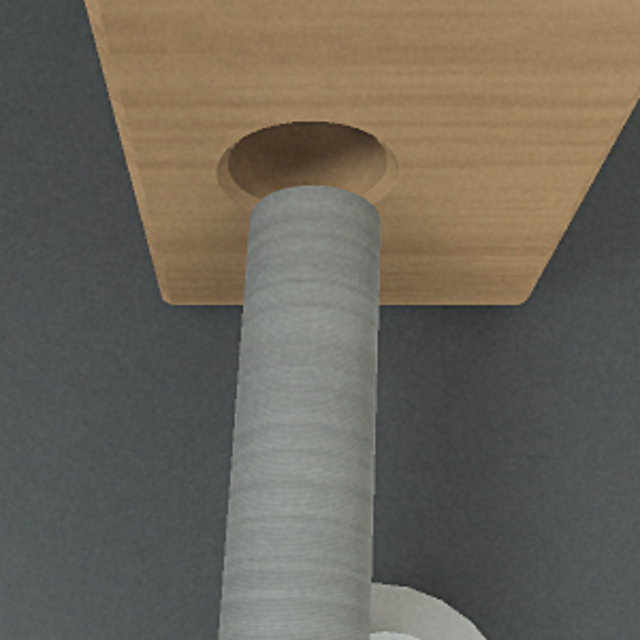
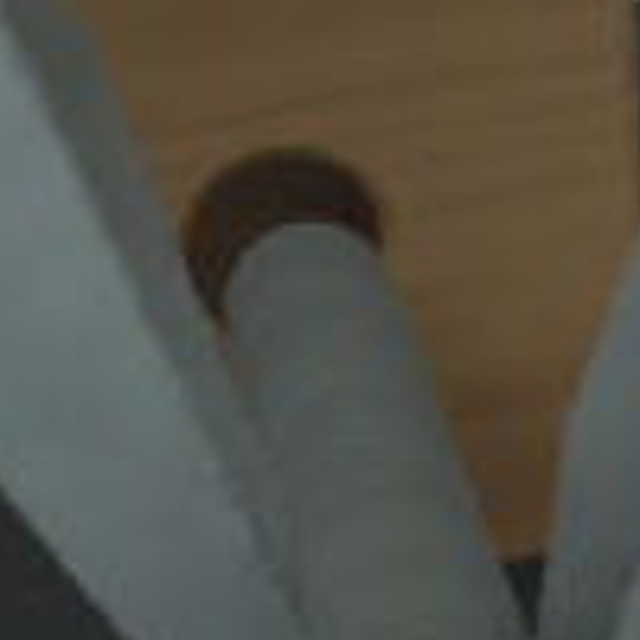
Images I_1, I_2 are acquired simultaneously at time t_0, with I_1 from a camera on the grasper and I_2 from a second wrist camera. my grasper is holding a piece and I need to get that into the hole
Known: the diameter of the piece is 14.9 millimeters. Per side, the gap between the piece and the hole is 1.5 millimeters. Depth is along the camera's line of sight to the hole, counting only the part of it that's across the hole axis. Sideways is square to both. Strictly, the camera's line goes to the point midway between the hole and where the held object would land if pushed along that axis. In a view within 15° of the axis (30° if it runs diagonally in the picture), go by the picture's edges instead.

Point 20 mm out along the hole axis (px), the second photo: (323, 346)
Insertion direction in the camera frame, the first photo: [0.01, -0.96, 0.29]
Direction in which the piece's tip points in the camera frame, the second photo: [-0.13, -0.52, 0.85]
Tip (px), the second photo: (309, 305)
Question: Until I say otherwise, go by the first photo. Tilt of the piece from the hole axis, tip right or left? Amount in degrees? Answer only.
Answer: 2.9° right
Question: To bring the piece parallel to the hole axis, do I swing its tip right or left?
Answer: Left
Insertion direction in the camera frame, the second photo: [-0.18, -0.54, 0.82]
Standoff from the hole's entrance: 4 mm
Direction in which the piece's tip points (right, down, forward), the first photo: [0.06, -0.94, 0.32]
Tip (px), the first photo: (315, 223)
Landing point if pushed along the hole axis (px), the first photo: (314, 188)
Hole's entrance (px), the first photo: (307, 175)
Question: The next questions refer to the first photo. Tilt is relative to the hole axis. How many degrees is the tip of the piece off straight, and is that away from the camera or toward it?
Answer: 2.3°, away from the camera
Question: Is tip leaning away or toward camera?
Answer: away
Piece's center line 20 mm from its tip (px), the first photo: (306, 386)
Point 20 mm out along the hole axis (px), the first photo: (308, 341)
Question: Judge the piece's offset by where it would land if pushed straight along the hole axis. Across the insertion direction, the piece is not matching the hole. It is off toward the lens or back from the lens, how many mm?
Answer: Back from the lens, 3 mm.
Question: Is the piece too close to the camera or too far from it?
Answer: Too far
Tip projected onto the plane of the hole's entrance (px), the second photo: (302, 286)
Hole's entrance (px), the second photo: (287, 259)
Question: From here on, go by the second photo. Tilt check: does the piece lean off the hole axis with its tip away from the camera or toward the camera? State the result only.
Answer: Away
